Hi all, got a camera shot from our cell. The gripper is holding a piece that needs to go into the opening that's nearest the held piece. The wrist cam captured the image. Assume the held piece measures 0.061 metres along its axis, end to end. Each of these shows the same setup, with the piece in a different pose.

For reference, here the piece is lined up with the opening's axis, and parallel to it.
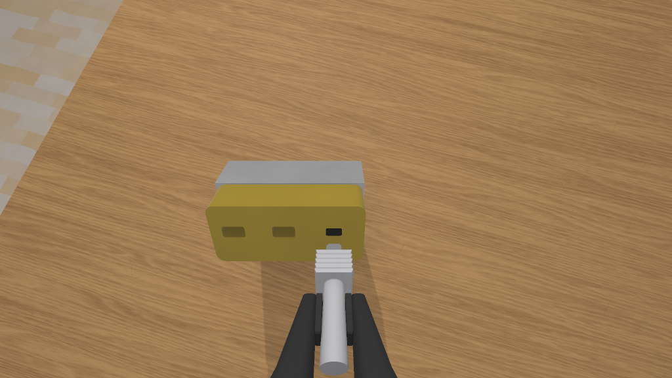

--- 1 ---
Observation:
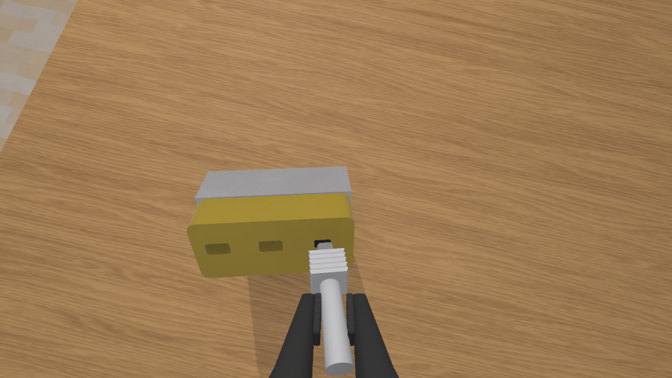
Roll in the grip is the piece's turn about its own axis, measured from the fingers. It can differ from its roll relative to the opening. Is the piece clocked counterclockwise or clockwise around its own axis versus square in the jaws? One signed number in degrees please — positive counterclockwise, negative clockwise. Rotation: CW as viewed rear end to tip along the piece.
0

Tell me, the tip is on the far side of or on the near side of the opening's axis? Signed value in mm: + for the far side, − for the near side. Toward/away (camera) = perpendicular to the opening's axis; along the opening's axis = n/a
-4

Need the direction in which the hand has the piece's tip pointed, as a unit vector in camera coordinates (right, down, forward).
[-0.11, -0.56, 0.82]

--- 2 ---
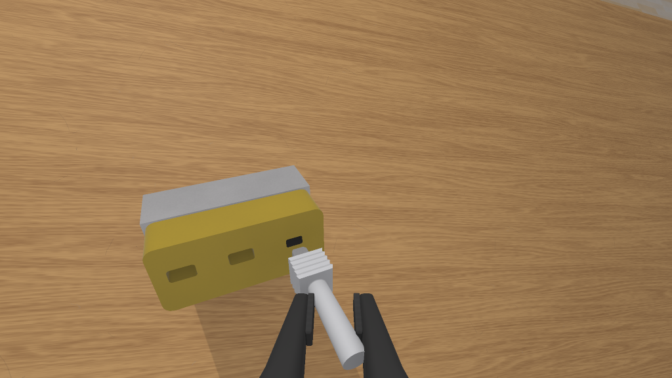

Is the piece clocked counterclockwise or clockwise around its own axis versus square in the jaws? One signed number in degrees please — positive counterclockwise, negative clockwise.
0

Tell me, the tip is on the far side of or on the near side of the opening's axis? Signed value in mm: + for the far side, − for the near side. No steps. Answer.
0

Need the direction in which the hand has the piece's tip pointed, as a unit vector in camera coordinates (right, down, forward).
[-0.41, -0.48, 0.77]

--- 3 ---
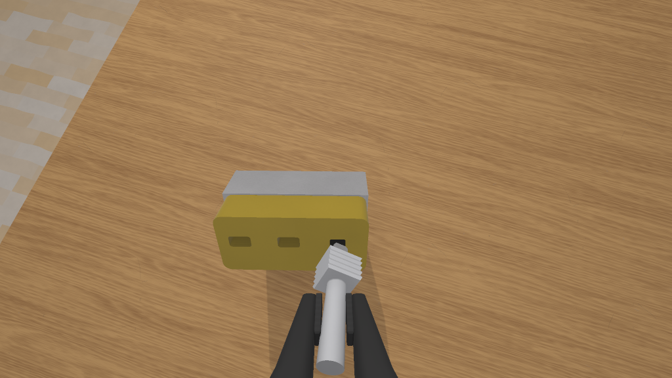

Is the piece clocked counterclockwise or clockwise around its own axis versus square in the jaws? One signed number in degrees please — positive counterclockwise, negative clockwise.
-26

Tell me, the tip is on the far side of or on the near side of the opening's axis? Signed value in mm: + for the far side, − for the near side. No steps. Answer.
-7

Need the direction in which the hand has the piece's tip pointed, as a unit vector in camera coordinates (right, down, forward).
[0.07, -0.53, 0.85]

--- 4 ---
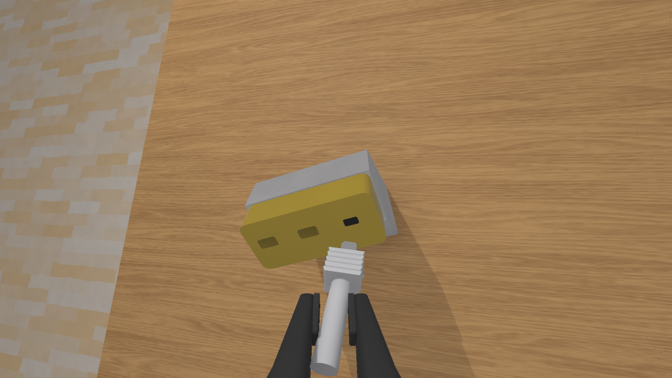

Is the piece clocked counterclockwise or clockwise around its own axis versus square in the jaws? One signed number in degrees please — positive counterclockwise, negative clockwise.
0

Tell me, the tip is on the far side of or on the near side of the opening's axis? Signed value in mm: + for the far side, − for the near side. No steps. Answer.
-6

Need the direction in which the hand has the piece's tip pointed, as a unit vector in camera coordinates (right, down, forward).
[0.19, -0.58, 0.80]
